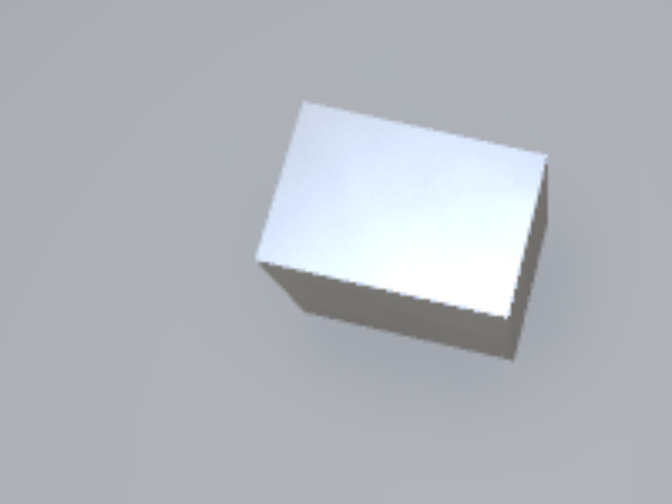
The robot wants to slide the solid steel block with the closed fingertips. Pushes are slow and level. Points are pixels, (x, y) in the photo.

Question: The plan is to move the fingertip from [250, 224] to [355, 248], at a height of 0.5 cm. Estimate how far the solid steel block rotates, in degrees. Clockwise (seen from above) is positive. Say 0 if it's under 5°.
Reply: 0
